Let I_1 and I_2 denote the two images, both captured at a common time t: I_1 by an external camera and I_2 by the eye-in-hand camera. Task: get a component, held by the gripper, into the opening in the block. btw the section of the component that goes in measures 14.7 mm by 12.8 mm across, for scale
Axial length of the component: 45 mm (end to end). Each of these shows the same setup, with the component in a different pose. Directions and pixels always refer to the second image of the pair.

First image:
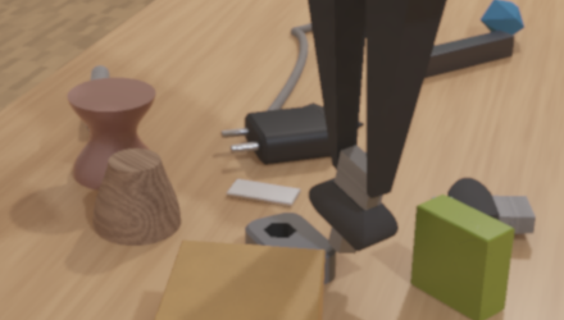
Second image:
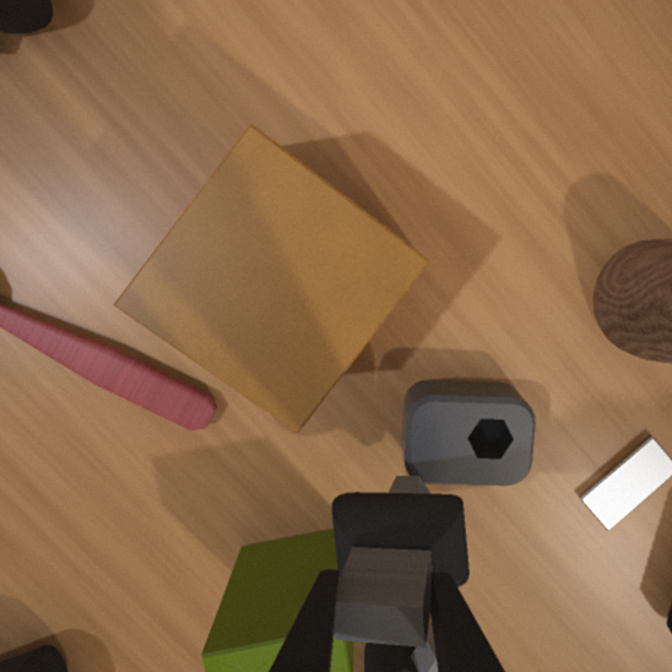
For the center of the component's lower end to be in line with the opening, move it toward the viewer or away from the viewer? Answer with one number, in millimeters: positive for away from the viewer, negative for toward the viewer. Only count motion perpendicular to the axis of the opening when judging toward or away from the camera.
-7.5
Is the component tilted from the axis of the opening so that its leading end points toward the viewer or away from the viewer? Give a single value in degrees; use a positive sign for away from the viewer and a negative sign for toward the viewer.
5
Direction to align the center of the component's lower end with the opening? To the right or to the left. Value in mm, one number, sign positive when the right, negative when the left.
29.6
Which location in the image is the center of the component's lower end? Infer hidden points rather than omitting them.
(410, 494)
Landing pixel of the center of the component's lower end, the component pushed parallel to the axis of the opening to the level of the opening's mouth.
(409, 490)

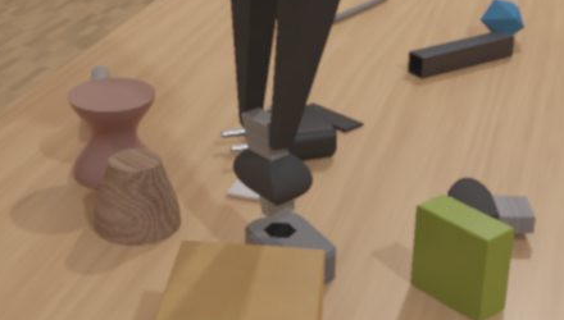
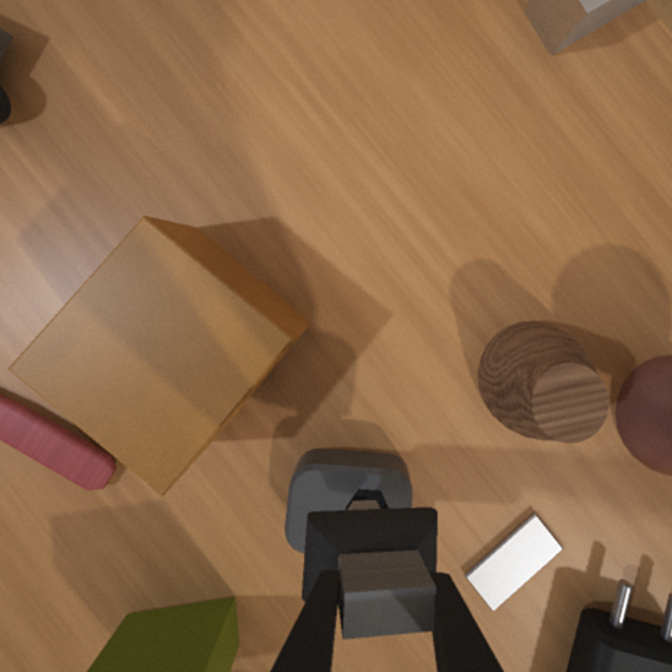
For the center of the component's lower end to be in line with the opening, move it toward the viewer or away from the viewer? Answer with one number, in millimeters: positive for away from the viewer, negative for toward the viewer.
1.8
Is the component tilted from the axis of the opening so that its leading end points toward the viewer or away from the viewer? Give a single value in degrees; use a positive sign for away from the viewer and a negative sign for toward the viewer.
7
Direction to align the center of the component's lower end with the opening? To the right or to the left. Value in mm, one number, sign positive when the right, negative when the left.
1.4
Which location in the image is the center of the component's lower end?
(363, 522)
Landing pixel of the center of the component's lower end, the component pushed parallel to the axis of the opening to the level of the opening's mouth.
(363, 504)

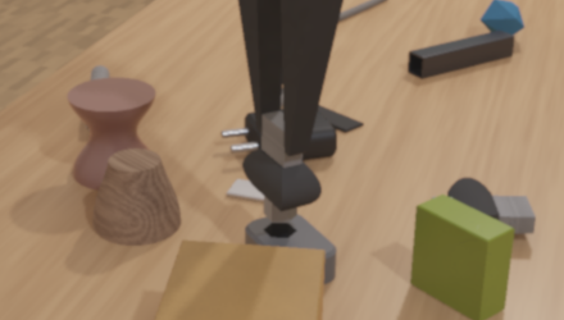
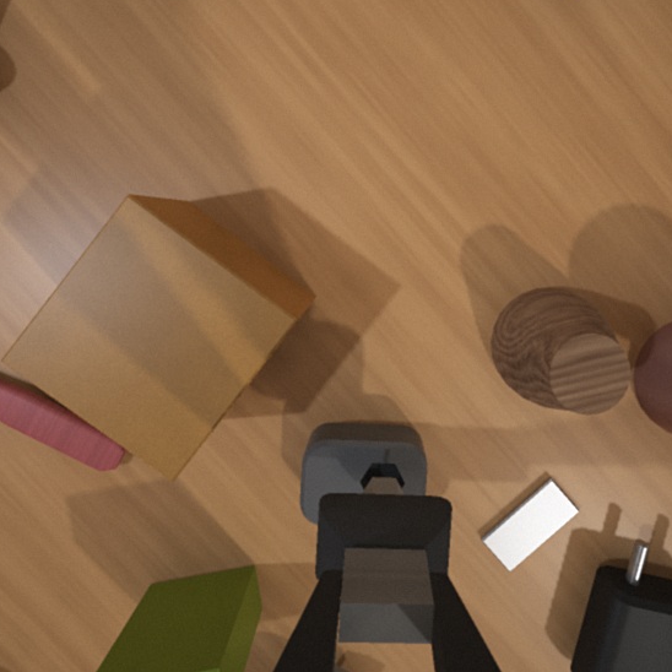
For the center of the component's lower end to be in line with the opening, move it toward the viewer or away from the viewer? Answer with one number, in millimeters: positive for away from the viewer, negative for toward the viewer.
0.0
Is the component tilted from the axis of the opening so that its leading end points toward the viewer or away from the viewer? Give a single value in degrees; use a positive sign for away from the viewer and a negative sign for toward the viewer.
0
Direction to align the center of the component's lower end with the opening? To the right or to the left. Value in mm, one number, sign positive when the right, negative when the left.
0.0
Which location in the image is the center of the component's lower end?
(382, 496)
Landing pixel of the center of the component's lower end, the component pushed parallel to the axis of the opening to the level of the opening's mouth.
(382, 482)

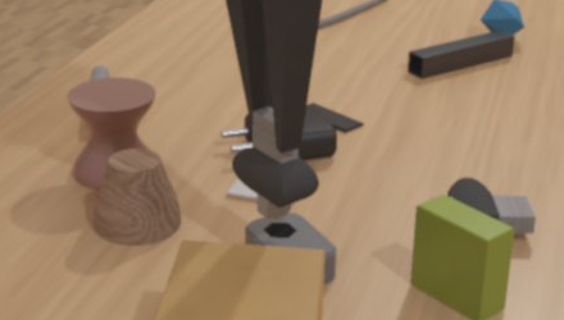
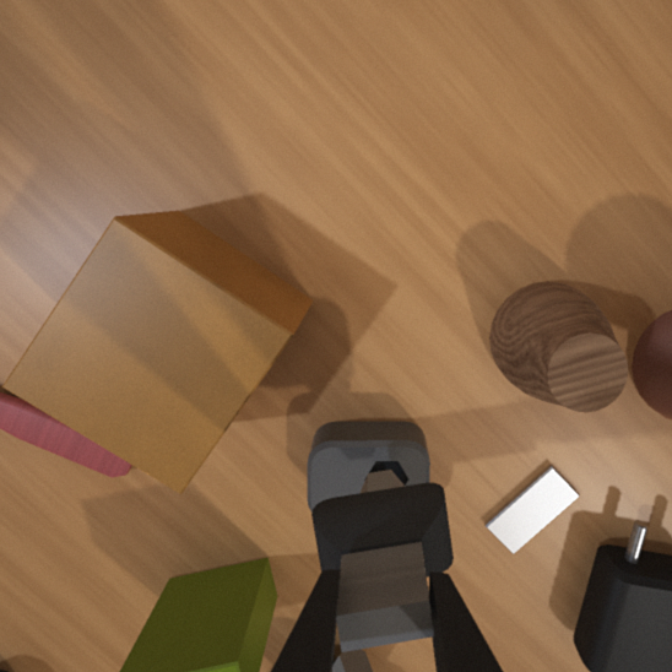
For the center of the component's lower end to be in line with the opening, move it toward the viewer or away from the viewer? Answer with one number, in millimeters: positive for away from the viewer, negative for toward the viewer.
4.2
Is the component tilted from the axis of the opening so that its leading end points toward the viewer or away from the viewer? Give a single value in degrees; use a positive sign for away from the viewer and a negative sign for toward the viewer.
0
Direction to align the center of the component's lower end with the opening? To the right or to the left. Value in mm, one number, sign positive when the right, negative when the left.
1.5
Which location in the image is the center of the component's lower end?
(382, 489)
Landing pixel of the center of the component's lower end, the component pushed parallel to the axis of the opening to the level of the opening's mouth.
(382, 468)

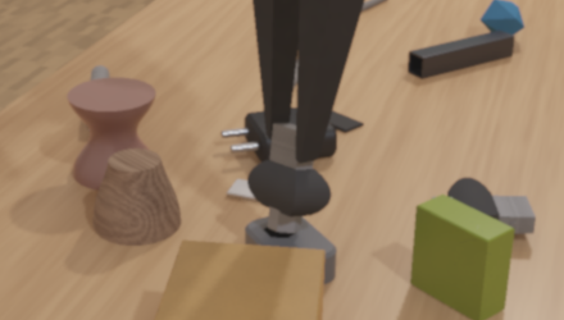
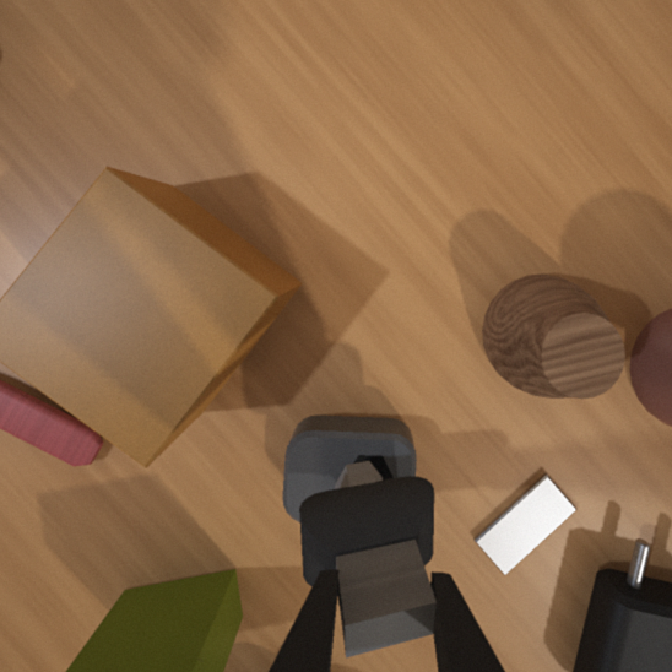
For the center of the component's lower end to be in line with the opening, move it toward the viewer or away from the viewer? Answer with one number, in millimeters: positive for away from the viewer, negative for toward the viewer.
0.1
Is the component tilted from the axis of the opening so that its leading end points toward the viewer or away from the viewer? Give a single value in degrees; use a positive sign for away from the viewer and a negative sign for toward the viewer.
-13
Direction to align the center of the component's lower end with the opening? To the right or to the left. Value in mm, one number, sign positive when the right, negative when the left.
3.5
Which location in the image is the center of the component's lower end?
(358, 479)
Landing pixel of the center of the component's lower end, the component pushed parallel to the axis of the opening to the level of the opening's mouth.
(358, 475)
